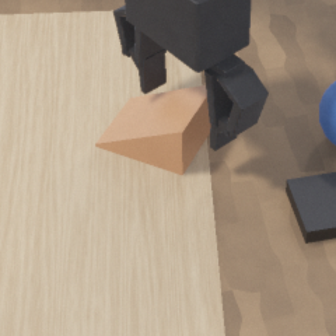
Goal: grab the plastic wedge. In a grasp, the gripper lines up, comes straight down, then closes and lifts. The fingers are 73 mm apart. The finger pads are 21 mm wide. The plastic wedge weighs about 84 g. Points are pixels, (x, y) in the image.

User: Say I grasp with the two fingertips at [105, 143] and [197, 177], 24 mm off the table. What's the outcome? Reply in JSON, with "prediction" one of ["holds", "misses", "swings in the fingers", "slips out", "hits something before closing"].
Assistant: {"prediction": "misses"}
